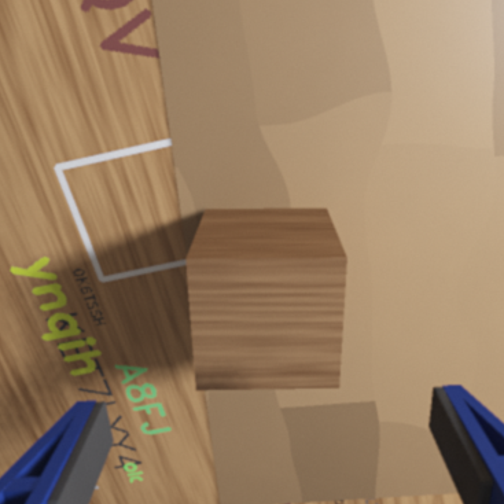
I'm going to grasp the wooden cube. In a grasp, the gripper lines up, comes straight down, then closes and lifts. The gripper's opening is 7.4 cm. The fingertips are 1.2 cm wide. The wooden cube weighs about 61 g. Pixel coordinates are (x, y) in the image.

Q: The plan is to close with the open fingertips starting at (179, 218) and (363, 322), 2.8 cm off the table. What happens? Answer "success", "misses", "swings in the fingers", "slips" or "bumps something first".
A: success
